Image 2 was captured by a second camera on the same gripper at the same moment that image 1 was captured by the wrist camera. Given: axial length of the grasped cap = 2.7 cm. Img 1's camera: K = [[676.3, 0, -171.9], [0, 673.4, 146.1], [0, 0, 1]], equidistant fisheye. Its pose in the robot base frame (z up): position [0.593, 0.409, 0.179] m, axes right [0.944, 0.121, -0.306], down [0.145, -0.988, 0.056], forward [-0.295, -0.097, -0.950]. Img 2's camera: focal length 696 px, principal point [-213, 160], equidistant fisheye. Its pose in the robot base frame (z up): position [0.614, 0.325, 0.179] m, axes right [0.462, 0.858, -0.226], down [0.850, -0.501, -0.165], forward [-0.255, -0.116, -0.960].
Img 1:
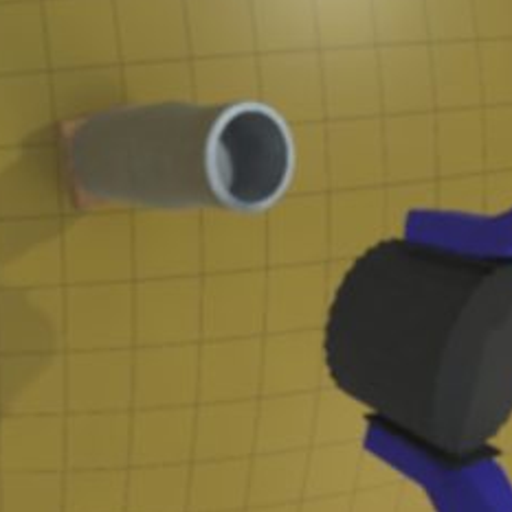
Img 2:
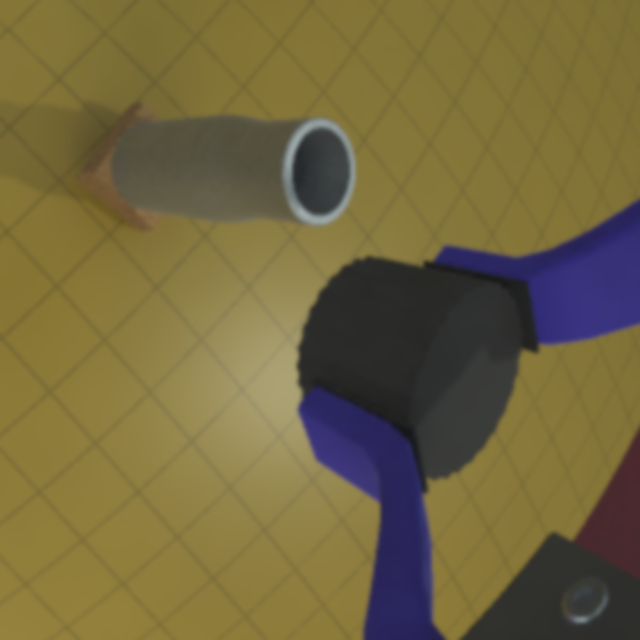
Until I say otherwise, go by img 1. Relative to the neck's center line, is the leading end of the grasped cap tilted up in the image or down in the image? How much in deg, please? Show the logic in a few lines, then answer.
Leading end at [382, 319]
20 mm back along its center line: [460, 349]
If it were straight, that would be at [461, 344]
The difference has a component of 4.8 px down in the image
At about 6.58 px/mm, that's 4.8 / 6.58 = 0.7 mm
Its tail end leans asin(0.7 / 20) = 2° that way, so its leading end points up in the image
So: up, 2 deg
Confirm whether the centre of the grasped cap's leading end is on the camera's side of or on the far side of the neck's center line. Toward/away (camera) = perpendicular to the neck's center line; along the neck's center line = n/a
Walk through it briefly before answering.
Img 1: leading end at [382, 319], neck at [253, 156]
Img 2: leading end at [357, 340], neck at [322, 171]
Let g be the gap along the axis, d the offset away from img 1's camera, and s the offset downward in img 1
s ≈ 25.6 mm
In img 1 it looks 26.8 mm out along the axis: 0.55 g + 0.82 d - 0.14 s = 26.8
In img 2 it looks 28.1 mm across the axis (down is positive): 0.87 d + 0.49 s = 28.1
Solving: g = 28.6 mm, d = 17.9 mm
So: far side
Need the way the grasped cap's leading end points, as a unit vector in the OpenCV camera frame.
[0.04, -0.03, 1.00]
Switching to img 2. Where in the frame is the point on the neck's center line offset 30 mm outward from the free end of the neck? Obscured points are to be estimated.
[425, 175]
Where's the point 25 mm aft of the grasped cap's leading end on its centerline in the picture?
[459, 379]
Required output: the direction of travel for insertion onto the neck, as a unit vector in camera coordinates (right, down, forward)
[0.01, -0.01, 1.00]
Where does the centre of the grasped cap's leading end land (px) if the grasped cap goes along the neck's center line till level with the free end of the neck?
[266, 310]
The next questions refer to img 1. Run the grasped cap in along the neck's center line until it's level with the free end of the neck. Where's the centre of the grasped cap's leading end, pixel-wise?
[296, 292]
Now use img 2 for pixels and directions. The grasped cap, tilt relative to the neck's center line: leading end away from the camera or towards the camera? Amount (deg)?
away, 2 deg
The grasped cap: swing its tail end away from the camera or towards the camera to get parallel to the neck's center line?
away
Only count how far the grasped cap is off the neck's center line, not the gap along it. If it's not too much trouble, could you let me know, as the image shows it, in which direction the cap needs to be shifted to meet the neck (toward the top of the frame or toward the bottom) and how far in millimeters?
Toward the top of the frame, 29.7 mm
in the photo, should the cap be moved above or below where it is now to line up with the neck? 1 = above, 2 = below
1
